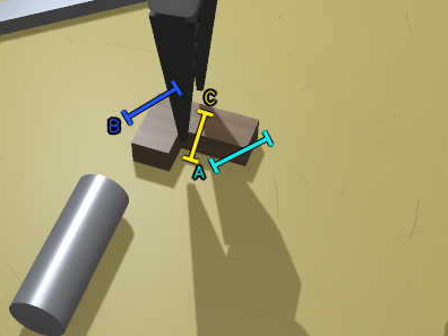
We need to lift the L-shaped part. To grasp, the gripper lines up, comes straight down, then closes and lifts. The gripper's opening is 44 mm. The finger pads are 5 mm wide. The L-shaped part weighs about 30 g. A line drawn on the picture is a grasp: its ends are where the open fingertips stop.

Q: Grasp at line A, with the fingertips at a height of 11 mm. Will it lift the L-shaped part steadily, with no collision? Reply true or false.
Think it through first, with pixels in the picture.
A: Open fingertips: [213, 165] and [267, 138]
Way in: clear.
The fingers overlap it by 8 mm from their tips.
They meet a corner or a slope.
That's too steep for friction to hold.
Answer: false
